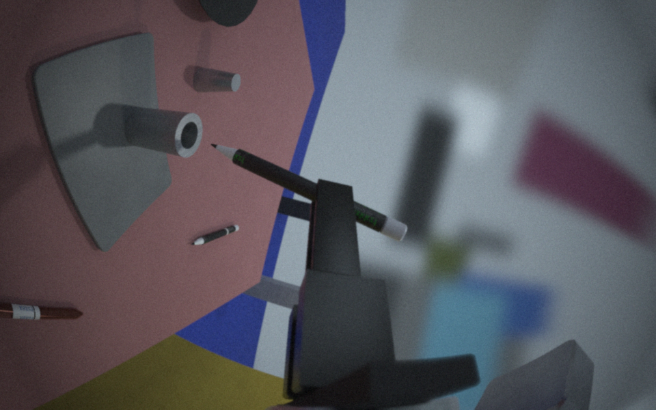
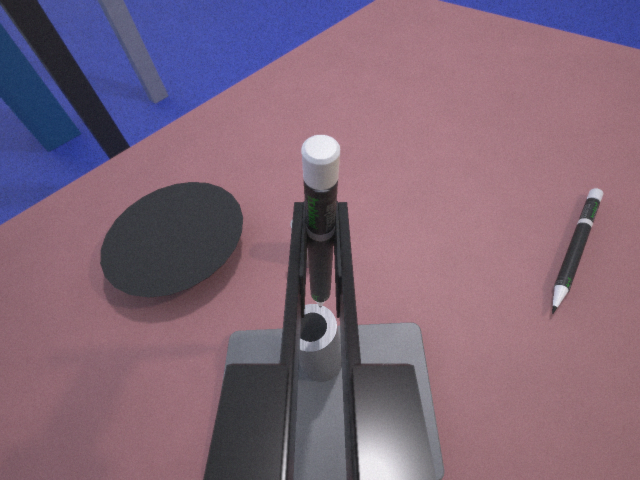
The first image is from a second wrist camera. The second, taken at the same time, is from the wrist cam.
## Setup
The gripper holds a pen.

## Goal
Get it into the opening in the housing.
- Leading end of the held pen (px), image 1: (211, 144)
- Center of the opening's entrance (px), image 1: (189, 135)
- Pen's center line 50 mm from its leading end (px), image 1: (273, 173)
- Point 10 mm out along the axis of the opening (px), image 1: (201, 137)
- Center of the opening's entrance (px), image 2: (311, 326)
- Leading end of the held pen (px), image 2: (320, 306)
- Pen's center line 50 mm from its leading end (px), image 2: (320, 271)
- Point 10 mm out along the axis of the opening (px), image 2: (309, 319)
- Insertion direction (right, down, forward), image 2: [0.11, 0.61, 0.79]
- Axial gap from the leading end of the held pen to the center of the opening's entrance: 0.0138 m
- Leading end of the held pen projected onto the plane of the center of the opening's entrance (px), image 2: (323, 317)
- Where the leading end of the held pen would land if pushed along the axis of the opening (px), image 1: (195, 141)

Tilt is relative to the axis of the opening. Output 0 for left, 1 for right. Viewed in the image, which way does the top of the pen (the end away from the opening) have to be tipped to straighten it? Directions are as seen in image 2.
0

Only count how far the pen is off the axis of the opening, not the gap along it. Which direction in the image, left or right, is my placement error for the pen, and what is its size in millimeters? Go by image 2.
Right, 7.9 mm

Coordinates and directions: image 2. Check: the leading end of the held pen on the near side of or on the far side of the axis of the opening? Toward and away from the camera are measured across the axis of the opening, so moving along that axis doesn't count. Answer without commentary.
Far side

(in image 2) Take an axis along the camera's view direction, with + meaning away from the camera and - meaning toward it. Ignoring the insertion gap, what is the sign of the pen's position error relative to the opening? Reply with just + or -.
+

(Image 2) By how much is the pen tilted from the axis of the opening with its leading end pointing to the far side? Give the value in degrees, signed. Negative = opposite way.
+10

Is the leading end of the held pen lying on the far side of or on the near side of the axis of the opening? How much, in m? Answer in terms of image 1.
Far side, 0.0081 m

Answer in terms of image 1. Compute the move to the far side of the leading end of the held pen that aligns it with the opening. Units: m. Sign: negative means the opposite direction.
-0.0081
